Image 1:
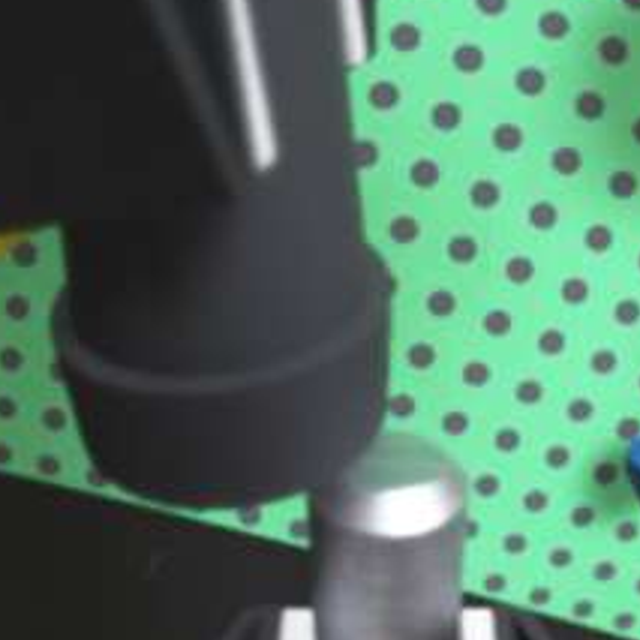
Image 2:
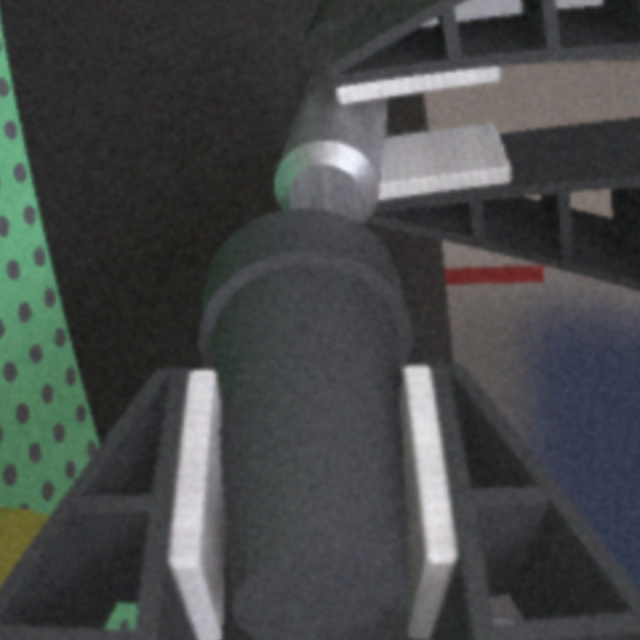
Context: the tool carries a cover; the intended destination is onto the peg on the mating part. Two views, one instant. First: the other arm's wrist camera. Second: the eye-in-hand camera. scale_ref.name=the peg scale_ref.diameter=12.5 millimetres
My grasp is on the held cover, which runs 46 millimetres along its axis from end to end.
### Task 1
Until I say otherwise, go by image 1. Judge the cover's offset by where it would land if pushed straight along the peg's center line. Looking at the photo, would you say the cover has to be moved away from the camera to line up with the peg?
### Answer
No
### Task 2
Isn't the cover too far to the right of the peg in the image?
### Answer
No
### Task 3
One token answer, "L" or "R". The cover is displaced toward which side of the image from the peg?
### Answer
L
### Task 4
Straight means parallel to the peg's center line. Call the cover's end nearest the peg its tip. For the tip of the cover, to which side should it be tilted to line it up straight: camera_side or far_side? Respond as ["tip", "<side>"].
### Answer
["tip", "camera_side"]
